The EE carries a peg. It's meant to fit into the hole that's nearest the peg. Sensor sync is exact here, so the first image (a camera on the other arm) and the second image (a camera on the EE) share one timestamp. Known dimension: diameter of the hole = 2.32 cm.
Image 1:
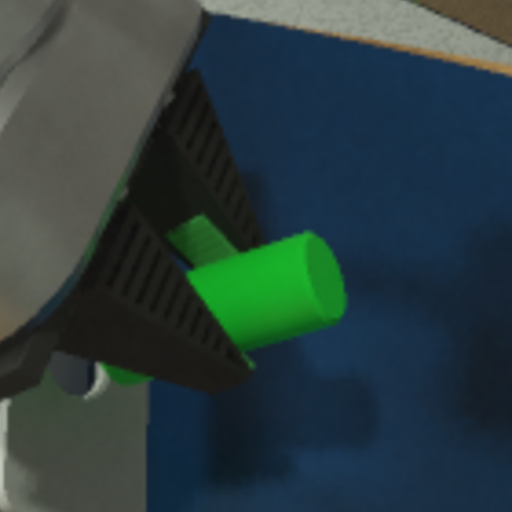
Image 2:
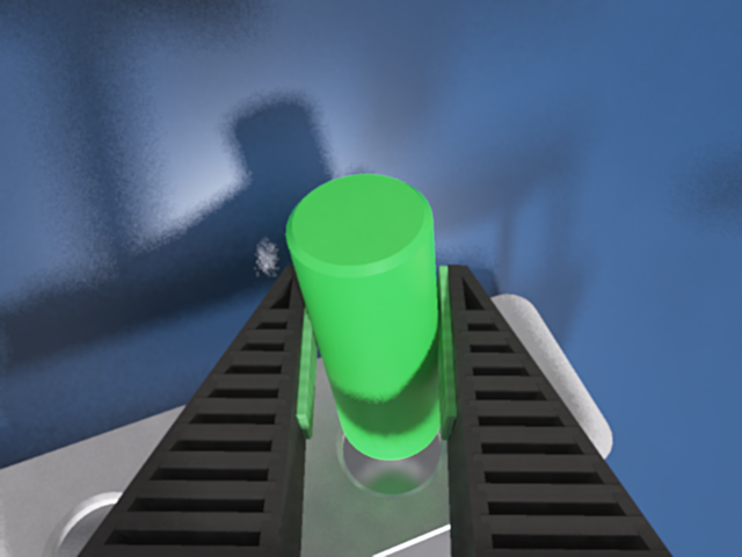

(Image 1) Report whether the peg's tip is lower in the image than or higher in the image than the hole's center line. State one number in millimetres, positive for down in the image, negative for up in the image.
2.0
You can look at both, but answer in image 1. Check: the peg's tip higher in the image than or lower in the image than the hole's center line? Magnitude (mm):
Lower, 2.0 mm
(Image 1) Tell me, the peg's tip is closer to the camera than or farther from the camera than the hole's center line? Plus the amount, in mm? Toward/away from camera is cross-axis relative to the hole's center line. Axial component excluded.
Farther, 1.0 mm
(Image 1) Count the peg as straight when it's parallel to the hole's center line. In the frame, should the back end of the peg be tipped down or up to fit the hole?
up
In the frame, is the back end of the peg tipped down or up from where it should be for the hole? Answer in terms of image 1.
down
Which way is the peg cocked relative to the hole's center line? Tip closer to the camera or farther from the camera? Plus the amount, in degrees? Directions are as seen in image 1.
Closer, 7°
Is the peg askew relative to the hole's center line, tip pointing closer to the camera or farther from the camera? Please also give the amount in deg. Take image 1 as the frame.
Closer, 7°
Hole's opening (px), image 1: (76, 351)
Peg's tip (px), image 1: (114, 344)
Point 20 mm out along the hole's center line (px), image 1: (134, 327)
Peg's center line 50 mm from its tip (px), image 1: (291, 287)
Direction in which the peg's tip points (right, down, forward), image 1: [-0.84, 0.24, 0.48]
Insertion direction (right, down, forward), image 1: [-0.76, 0.26, 0.60]
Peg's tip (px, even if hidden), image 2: (391, 414)
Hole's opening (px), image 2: (391, 442)
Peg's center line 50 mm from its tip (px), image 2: (364, 257)
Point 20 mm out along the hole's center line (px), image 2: (390, 407)
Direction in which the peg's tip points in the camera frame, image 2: [0.11, 0.66, 0.74]
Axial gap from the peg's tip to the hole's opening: 11.2 mm
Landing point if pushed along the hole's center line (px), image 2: (392, 432)
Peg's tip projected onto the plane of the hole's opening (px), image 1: (82, 357)
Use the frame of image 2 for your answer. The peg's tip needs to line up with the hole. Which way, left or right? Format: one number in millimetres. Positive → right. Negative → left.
-0.2
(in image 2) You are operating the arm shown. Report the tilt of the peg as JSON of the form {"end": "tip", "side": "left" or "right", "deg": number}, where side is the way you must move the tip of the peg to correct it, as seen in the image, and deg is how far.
{"end": "tip", "side": "left", "deg": 4}
